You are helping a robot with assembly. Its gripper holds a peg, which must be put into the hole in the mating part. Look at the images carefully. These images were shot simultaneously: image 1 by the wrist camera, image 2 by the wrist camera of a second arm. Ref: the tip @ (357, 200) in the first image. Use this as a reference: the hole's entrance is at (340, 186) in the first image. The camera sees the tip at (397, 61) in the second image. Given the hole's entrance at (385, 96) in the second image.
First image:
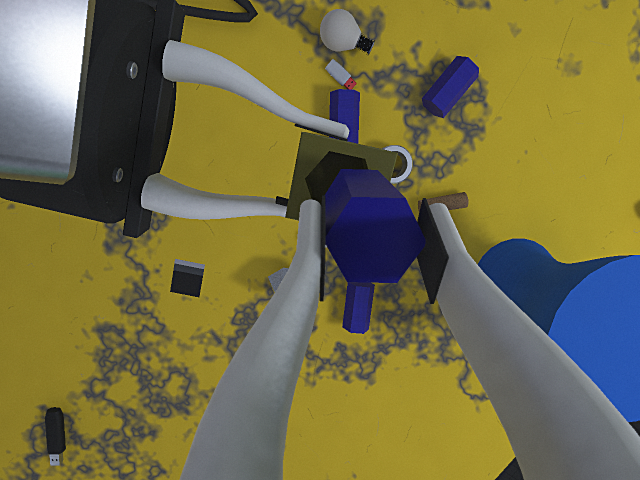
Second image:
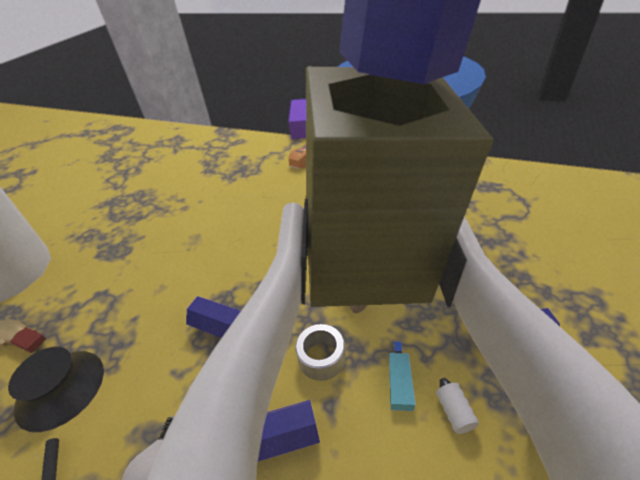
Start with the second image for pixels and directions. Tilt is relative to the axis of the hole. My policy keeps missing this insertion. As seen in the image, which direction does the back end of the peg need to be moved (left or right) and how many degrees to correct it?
Left, 2.8 degrees
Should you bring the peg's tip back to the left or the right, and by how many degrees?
The right, 2.8°
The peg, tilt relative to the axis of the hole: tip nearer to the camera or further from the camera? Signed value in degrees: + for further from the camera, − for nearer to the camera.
-1.5
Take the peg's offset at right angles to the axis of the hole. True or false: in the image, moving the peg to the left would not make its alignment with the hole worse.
True
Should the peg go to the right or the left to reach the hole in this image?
The left
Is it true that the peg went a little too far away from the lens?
Yes
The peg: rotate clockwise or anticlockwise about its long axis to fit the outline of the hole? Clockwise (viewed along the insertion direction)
clockwise
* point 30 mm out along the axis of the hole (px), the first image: (346, 202)
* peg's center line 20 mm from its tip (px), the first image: (364, 217)
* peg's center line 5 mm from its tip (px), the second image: (403, 32)
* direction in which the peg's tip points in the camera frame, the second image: [-0.08, 0.74, 0.67]
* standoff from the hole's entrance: 4.2 mm
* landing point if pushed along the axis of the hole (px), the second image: (393, 83)
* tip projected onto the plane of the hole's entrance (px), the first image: (356, 198)
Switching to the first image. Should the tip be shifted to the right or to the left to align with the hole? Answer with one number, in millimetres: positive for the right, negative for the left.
-5.5
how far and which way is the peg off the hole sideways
5.5 mm right
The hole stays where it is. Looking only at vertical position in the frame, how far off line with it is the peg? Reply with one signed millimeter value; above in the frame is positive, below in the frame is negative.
-4.0 mm
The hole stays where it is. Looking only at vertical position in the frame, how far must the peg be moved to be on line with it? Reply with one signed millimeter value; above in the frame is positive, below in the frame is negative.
+4.0 mm
